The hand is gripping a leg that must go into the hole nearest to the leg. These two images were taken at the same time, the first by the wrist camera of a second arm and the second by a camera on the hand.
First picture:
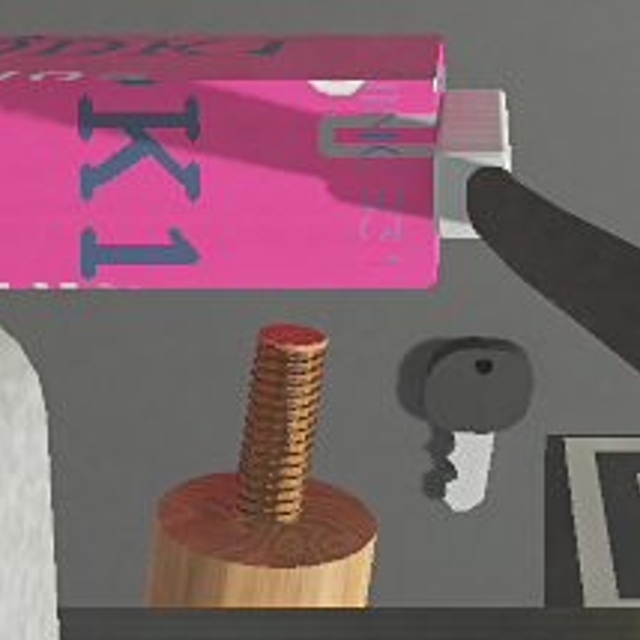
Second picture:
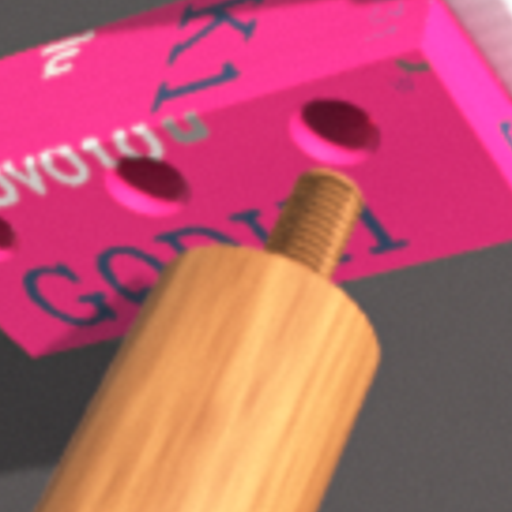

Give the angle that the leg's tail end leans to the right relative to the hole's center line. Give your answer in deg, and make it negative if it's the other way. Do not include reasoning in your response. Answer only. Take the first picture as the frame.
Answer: -8
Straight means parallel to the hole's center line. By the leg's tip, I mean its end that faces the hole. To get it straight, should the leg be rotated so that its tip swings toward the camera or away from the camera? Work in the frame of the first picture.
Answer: Toward the camera
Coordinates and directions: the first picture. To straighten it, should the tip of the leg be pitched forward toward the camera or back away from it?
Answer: The tip should be pitched forward toward the camera.
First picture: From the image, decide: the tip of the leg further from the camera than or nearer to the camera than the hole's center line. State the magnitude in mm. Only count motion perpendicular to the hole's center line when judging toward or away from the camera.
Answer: Further, 1.3 mm
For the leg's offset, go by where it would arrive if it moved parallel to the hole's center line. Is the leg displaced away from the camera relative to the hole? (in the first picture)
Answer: Yes
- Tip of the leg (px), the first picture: (292, 334)
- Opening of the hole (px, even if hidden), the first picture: (289, 263)
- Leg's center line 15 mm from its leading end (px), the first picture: (274, 470)
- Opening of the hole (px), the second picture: (335, 132)
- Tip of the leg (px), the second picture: (330, 193)
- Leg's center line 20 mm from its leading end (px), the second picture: (266, 327)
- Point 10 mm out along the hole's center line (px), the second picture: (320, 196)
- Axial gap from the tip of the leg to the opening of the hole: 8.4 mm
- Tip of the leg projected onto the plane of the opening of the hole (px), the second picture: (342, 139)
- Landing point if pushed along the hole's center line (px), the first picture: (292, 259)
